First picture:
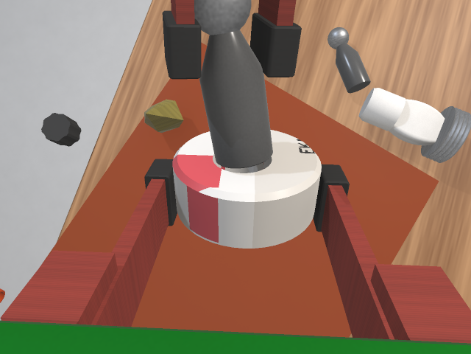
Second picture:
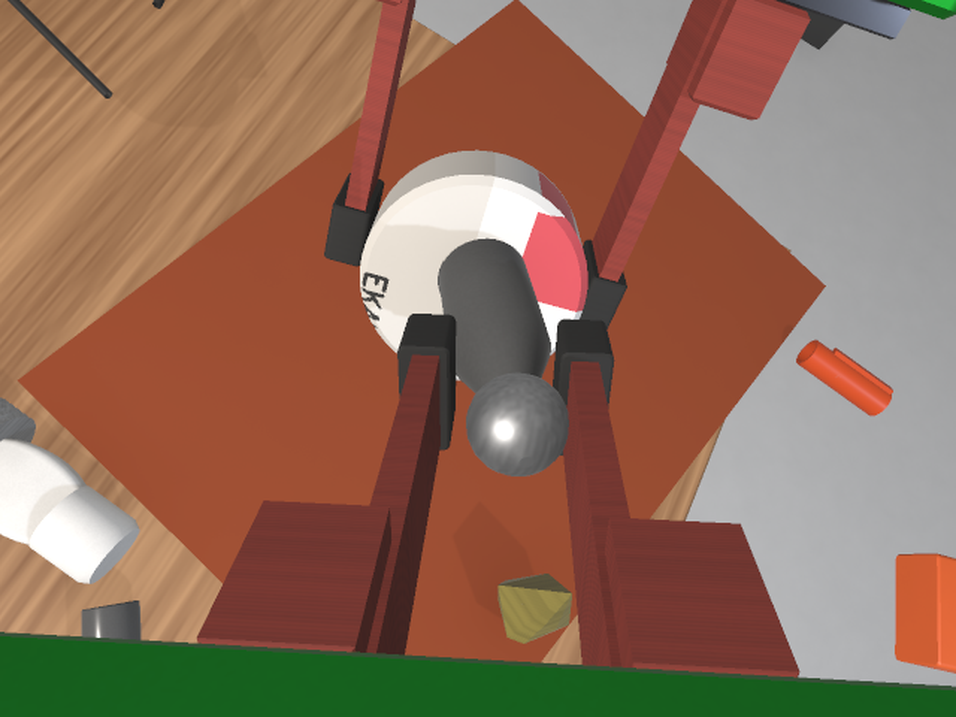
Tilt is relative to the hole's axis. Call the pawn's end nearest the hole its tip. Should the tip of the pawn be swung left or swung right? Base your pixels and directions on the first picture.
It should be swung left.
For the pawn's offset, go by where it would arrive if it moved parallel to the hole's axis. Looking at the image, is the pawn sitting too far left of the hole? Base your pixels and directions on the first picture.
No
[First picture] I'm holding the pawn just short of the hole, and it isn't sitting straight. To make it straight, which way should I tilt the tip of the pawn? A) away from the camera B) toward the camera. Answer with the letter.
A
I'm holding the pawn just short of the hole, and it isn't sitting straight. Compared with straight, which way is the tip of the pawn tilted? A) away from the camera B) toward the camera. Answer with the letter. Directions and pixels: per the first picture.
B
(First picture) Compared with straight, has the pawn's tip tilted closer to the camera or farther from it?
Closer to the camera.
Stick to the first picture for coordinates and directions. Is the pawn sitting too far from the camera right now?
No
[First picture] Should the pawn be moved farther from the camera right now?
Yes
